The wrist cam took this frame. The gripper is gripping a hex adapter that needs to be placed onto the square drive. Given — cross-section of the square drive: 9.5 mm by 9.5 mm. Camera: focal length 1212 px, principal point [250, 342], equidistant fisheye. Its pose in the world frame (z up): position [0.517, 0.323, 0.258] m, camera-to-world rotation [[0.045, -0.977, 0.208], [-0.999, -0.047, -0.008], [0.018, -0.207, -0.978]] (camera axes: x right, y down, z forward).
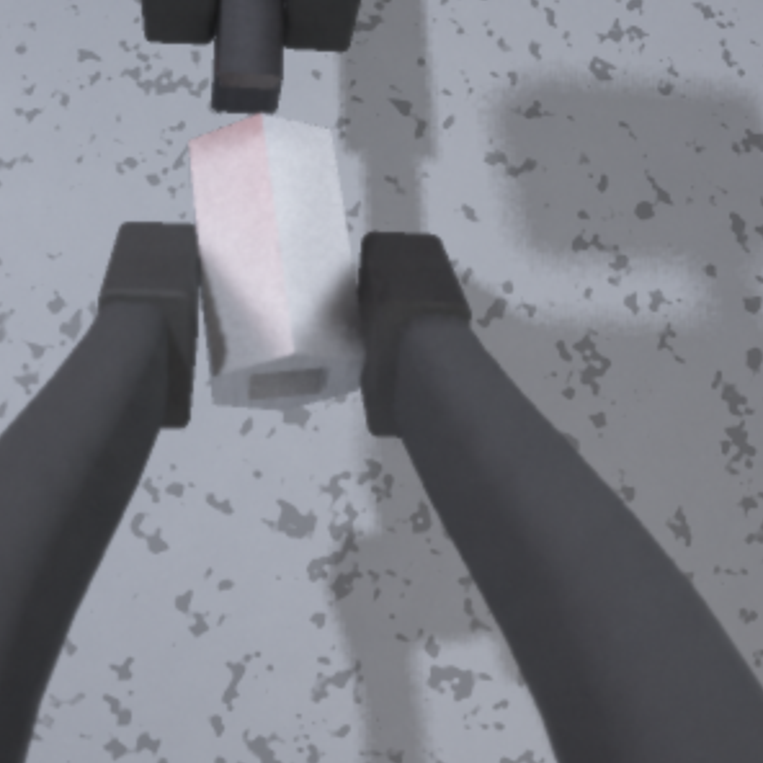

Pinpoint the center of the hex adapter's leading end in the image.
[258, 153]
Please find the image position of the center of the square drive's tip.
[245, 100]
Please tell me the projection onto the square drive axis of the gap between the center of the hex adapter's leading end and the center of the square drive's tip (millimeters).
9.8 mm
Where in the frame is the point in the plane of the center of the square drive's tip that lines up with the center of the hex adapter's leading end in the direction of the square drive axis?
[259, 92]
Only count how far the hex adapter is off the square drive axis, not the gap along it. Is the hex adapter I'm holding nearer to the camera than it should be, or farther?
It's nearer than it should be.
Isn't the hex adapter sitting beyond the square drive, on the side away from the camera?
No
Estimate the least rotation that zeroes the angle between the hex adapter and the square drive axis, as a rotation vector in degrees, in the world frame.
[-1, 1, -8]
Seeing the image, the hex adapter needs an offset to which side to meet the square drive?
The left
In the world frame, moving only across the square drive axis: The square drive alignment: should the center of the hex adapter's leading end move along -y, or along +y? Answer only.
+y
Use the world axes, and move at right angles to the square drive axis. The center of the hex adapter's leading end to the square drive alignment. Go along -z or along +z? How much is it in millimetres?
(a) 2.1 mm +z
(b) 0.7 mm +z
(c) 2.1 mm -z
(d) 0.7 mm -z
c
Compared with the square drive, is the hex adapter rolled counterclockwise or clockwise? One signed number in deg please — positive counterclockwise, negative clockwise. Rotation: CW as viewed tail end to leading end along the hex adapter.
3
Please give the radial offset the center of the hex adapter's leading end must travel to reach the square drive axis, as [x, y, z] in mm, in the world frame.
[-0.4, 1.9, -2.1]
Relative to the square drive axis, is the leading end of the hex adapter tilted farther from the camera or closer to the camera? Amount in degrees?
closer, 1°
